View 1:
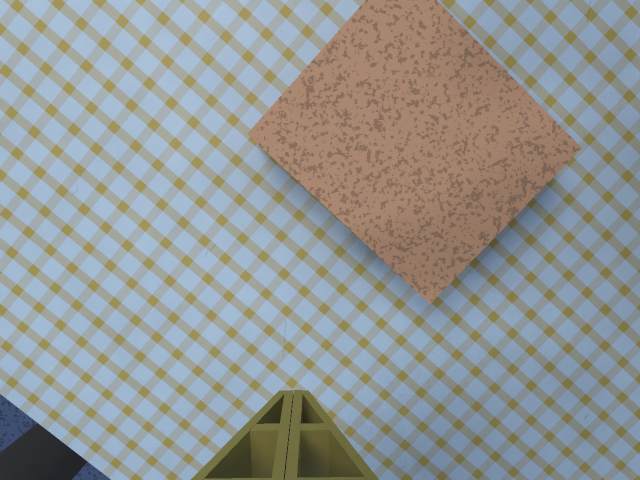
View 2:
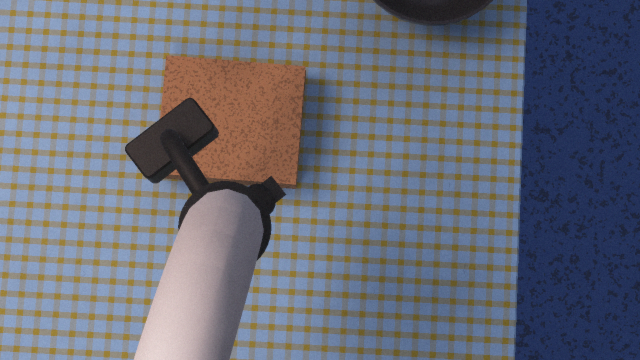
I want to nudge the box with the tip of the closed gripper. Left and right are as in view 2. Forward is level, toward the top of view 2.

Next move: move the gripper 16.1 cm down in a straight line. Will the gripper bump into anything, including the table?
Yes
